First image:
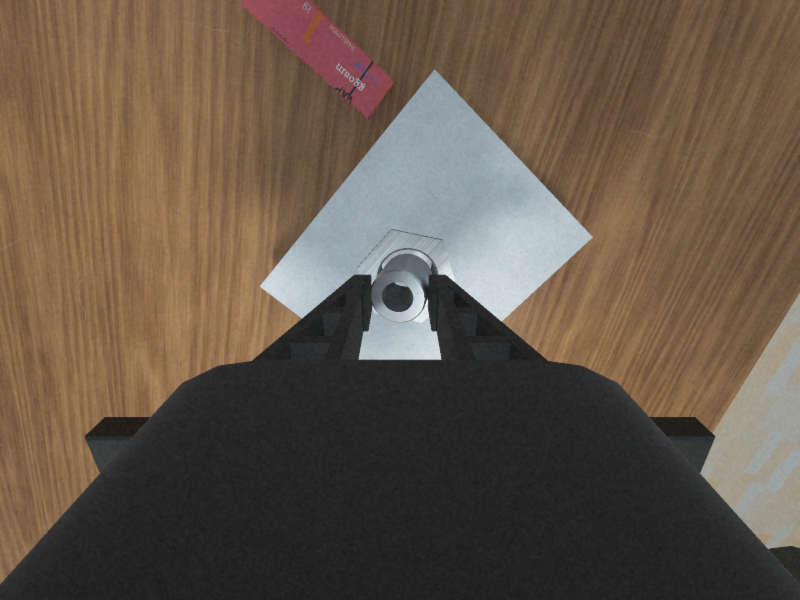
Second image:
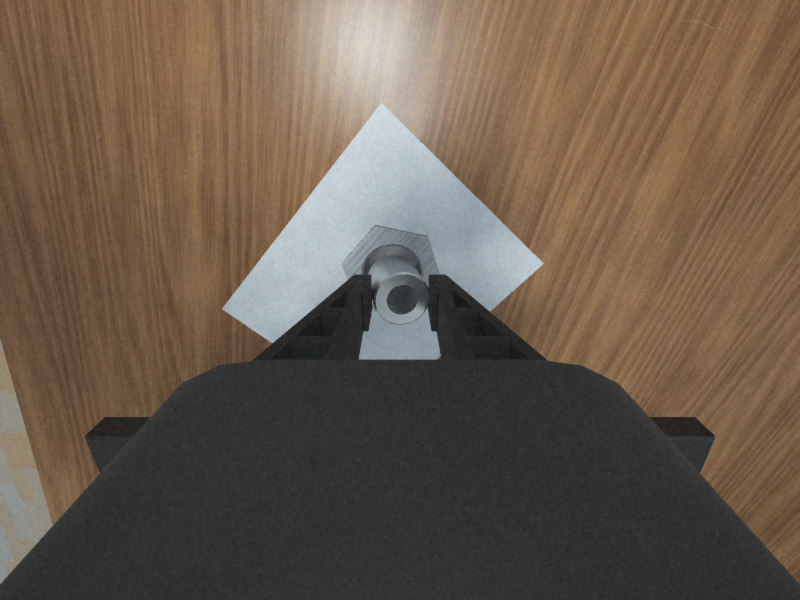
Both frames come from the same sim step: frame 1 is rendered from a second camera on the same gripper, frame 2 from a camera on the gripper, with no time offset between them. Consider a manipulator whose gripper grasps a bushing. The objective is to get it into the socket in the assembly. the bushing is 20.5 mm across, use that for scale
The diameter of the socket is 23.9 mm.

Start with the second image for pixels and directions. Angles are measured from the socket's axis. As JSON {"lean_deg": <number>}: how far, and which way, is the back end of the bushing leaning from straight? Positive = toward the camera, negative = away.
{"lean_deg": 2}
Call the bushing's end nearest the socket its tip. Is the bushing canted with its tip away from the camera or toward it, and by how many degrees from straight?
Tip away from the camera, 2°
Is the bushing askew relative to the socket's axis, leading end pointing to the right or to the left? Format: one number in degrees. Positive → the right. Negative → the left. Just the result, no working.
-11
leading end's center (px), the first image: [407, 278]
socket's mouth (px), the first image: [407, 278]
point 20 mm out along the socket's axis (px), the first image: [408, 294]
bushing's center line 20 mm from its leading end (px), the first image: [398, 296]
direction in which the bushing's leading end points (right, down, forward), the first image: [0.19, -0.38, 0.91]
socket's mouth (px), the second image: [392, 274]
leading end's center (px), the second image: [392, 279]
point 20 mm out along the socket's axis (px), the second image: [391, 294]
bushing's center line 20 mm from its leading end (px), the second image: [401, 298]
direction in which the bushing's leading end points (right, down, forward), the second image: [-0.19, -0.39, 0.90]
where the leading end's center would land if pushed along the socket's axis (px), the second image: [392, 276]
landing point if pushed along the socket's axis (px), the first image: [407, 275]
